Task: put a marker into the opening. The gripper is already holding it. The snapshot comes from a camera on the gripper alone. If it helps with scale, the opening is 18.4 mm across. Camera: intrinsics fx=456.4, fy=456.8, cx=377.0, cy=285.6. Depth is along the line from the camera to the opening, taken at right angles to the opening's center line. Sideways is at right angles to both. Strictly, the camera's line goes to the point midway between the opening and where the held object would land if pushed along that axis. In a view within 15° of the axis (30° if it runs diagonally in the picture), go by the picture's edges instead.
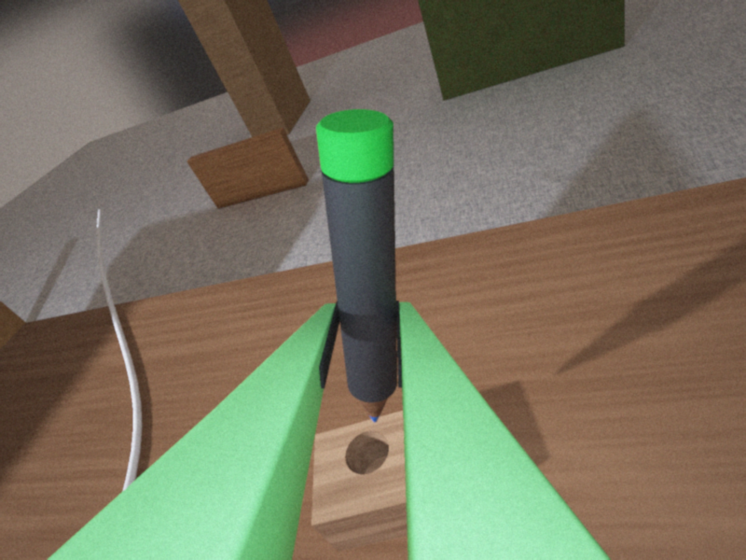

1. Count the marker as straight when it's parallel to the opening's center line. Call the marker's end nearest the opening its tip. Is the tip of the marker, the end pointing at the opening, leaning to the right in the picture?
No
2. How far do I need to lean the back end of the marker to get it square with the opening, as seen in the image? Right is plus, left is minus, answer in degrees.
-16°
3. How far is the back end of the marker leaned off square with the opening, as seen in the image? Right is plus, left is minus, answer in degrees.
16°
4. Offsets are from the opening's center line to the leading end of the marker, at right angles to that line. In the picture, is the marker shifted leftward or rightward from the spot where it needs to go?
It's shifted rightward.
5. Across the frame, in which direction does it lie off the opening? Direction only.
right
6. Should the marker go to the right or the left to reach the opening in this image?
The left
